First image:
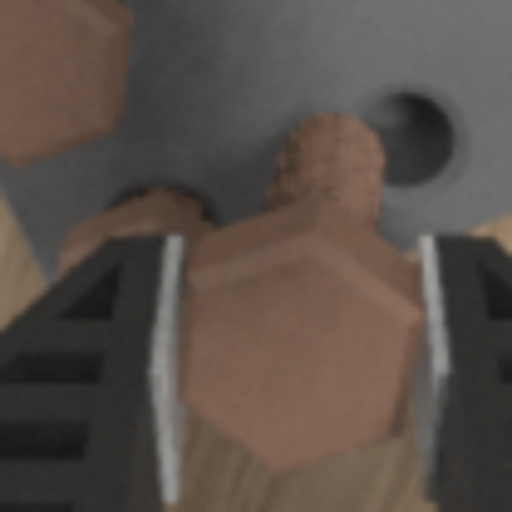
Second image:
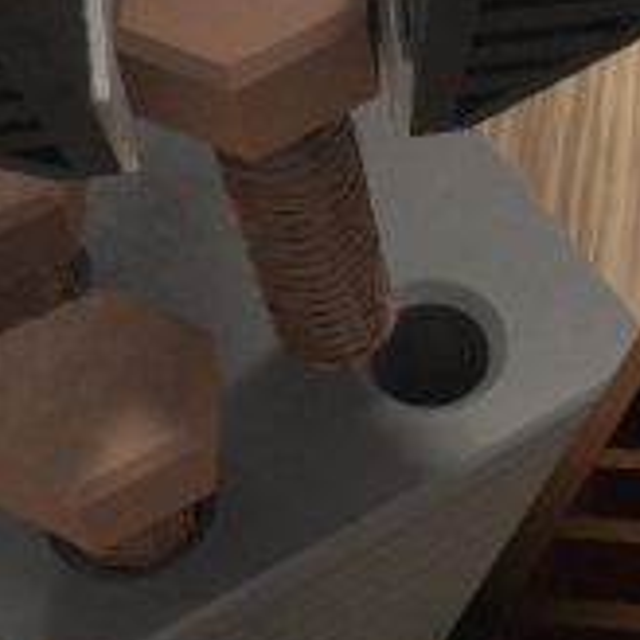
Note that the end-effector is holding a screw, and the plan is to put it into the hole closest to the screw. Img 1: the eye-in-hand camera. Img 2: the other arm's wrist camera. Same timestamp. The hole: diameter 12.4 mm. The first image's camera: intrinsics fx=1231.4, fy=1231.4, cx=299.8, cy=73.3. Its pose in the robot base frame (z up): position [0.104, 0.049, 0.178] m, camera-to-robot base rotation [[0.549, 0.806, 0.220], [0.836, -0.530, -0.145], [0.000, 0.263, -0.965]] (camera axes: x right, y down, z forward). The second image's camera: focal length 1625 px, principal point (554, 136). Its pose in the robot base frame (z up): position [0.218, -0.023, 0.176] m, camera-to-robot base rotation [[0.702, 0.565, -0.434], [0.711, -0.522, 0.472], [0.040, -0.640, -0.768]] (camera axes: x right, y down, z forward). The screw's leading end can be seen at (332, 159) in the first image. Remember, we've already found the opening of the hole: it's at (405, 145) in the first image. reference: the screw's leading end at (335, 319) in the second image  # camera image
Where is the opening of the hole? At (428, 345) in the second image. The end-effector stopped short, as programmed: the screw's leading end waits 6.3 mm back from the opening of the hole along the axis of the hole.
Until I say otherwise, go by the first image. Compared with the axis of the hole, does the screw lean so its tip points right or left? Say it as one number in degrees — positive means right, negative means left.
+5
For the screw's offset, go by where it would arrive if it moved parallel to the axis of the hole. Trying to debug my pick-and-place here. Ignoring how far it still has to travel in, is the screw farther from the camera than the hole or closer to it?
Closer
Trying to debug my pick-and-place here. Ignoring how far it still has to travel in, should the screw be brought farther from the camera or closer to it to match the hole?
Farther
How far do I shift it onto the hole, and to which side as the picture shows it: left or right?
8.6 mm to the right
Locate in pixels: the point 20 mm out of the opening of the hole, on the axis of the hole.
(420, 206)
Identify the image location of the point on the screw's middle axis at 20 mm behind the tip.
(320, 226)
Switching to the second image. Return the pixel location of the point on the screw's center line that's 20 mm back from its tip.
(300, 195)
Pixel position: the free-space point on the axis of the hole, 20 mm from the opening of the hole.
(424, 224)
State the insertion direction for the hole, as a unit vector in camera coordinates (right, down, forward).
[-0.04, 0.64, 0.77]
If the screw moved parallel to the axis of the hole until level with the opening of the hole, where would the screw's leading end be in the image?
(339, 354)
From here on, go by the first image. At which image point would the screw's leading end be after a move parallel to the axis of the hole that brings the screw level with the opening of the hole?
(331, 142)
